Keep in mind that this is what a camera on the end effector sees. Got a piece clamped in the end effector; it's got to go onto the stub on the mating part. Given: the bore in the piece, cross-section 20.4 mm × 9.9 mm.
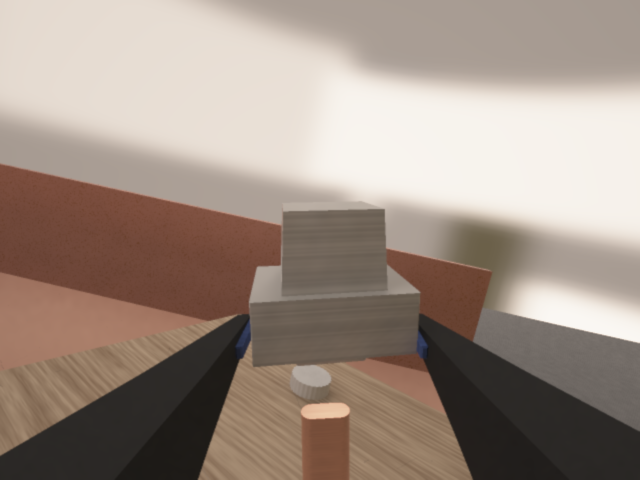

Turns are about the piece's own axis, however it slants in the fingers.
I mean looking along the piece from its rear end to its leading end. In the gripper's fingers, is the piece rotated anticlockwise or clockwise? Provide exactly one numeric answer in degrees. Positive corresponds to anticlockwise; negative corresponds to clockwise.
8

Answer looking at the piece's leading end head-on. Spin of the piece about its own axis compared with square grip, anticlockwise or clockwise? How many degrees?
8° clockwise

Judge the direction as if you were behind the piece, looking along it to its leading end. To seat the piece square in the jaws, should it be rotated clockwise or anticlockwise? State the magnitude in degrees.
8° clockwise
